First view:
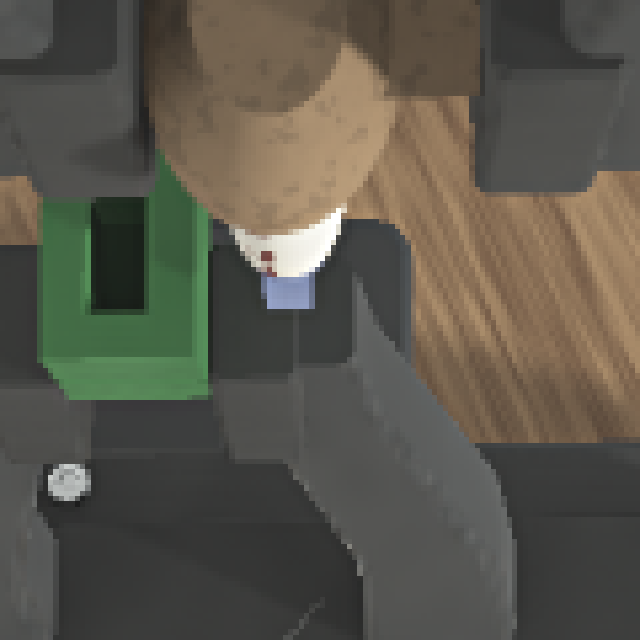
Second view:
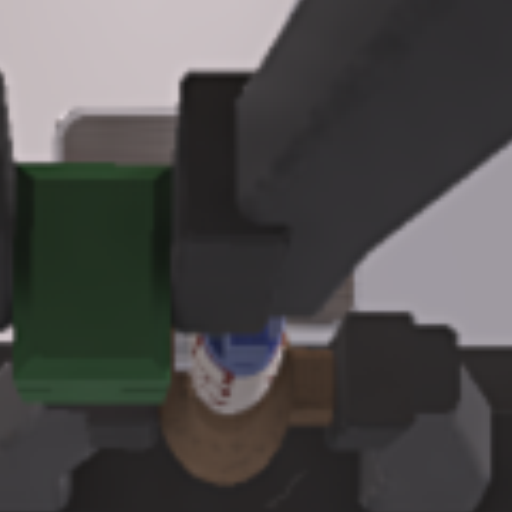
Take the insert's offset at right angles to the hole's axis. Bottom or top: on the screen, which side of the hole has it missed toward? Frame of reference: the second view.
top
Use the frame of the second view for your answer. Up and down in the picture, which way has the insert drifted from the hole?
Up
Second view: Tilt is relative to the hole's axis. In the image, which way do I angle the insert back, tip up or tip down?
Tip down
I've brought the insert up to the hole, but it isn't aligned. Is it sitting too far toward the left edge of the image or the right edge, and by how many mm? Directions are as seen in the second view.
The right edge, 13.0 mm
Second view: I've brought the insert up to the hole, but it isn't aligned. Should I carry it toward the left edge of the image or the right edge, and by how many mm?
The left edge, 13.0 mm
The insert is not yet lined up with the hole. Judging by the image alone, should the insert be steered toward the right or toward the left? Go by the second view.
Toward the left
